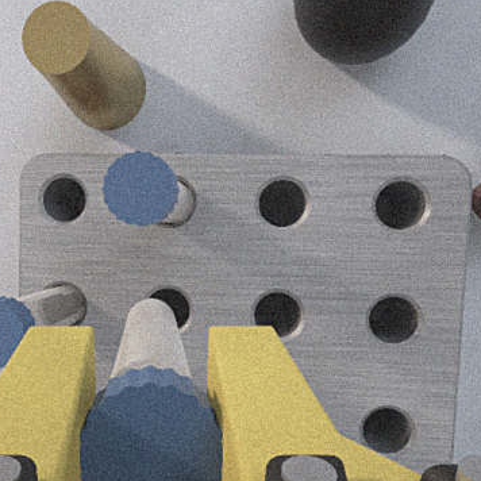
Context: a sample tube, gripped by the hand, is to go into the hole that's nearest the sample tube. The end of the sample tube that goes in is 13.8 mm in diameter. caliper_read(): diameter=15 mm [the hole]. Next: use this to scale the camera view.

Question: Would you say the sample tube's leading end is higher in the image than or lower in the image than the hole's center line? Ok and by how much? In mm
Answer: 0 mm
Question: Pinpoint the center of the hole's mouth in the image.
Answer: [167, 311]
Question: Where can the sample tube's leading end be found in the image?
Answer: [151, 322]
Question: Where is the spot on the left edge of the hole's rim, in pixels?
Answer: [144, 310]
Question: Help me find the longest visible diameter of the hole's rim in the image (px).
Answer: 45
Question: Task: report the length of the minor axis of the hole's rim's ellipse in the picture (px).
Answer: 44
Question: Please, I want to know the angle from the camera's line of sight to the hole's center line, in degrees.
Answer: 10
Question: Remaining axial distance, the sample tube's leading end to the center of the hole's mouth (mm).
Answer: Unclear from nearly end-on: about 10 to 31 mm. A side view would help.
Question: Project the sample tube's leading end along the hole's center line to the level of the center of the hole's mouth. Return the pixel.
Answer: [163, 310]
